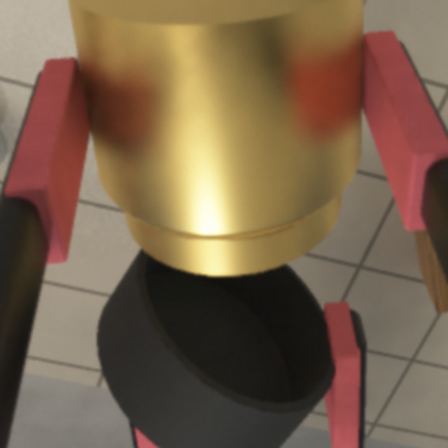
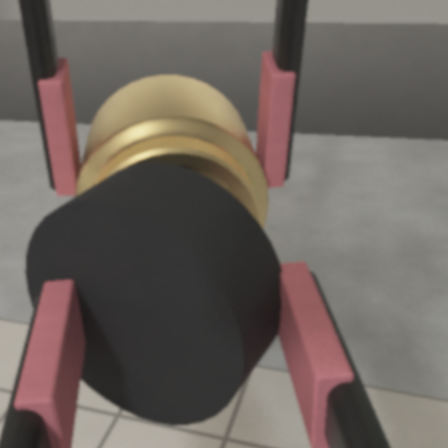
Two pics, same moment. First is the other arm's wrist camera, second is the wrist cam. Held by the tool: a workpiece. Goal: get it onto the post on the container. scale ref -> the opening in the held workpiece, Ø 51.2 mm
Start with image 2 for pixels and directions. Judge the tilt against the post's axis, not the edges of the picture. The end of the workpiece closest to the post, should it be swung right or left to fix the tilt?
It should be swung left.
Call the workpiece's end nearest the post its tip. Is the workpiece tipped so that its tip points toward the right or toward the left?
Its tip points toward the right.
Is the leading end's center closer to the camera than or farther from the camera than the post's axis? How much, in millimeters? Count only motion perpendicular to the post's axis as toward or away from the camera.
Closer, 4.2 mm
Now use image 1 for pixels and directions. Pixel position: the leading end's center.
(240, 303)
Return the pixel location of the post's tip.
(233, 201)
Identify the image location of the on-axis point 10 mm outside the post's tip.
(235, 236)
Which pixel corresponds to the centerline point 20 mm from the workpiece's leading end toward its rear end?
(201, 357)
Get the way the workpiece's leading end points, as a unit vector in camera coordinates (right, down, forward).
[0.50, -0.80, -0.34]
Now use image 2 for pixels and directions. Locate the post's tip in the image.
(174, 233)
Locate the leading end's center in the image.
(177, 272)
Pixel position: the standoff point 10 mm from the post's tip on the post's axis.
(175, 251)
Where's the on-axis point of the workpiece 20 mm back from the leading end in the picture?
(130, 317)
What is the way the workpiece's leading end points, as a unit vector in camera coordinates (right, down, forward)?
[0.49, -0.46, 0.74]
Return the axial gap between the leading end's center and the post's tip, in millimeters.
27.1 mm
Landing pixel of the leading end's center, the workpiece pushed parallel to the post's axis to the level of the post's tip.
(173, 219)
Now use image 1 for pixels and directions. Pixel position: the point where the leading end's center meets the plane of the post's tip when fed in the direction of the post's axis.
(233, 213)
